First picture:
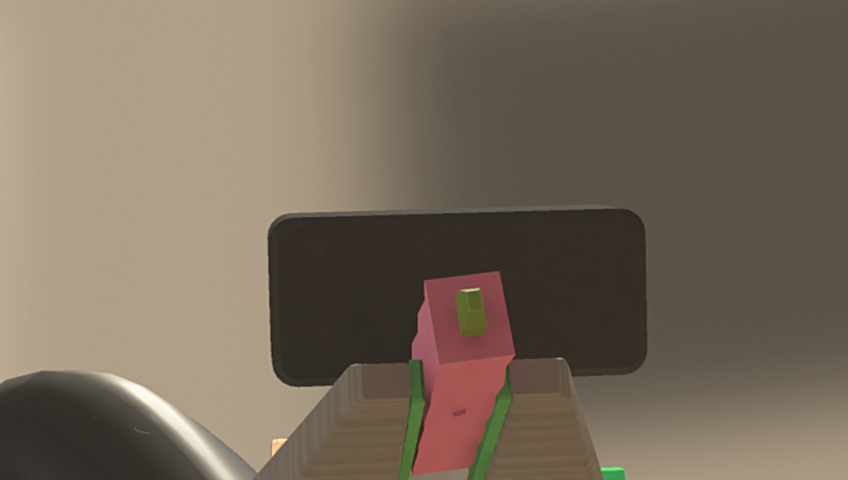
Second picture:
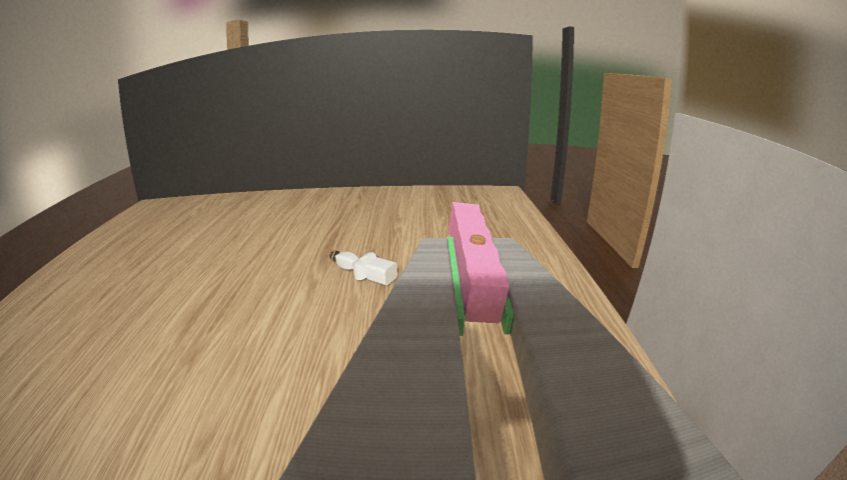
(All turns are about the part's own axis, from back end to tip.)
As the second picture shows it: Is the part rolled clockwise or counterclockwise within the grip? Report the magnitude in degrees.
clockwise, 6 degrees
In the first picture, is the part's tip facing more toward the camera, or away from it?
toward
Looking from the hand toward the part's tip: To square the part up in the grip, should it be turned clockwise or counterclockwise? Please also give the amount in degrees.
counterclockwise, 6 degrees
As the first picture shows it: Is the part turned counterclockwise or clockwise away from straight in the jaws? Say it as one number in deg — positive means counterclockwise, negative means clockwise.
6
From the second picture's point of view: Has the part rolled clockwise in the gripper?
yes
